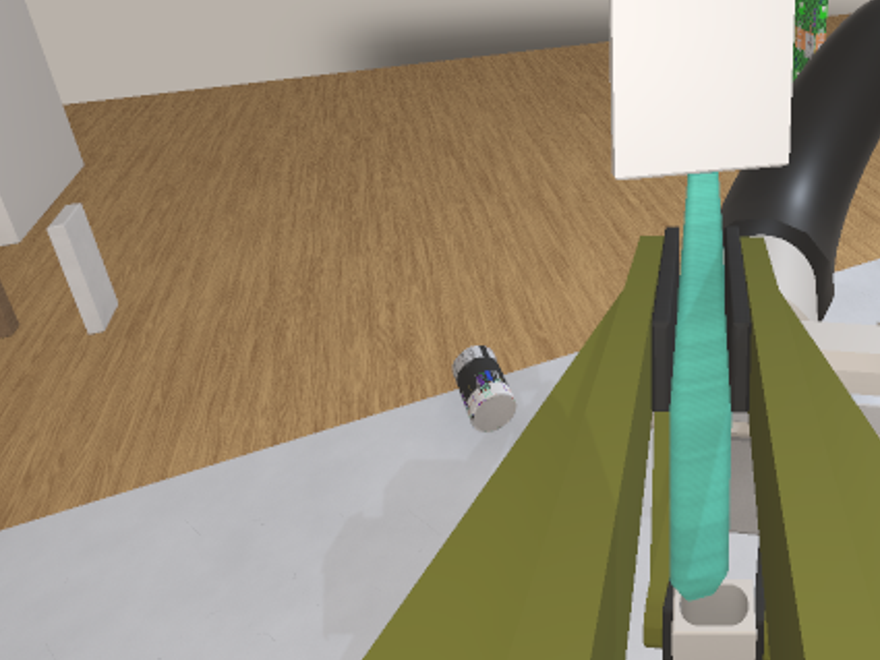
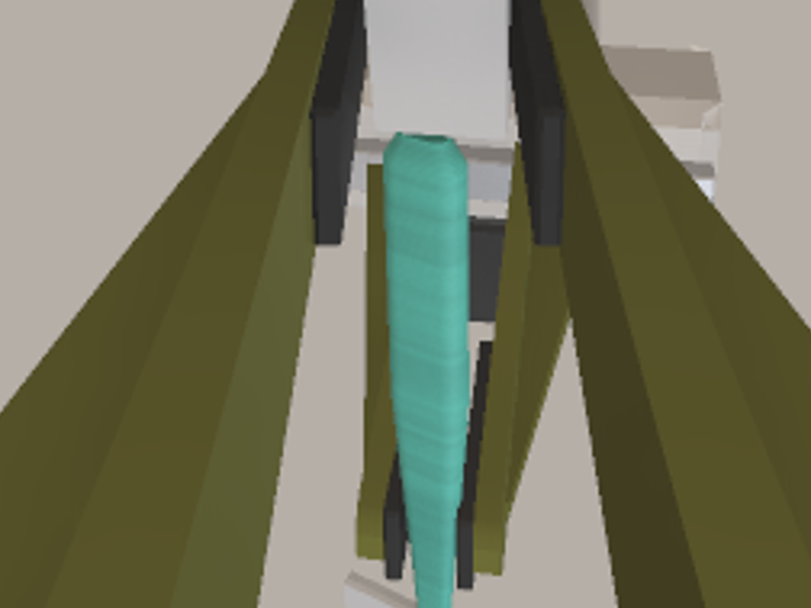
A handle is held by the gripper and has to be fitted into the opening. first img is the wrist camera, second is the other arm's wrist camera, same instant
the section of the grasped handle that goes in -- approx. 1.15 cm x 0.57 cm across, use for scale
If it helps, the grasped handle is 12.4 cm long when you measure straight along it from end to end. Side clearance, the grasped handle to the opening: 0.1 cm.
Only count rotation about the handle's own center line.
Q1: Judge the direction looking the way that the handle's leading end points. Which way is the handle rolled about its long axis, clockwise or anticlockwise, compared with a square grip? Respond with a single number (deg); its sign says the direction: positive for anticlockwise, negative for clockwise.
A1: 18

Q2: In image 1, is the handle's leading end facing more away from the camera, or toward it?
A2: Away

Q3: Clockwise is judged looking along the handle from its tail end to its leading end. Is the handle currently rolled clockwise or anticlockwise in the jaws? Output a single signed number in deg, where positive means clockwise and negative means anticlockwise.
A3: -18
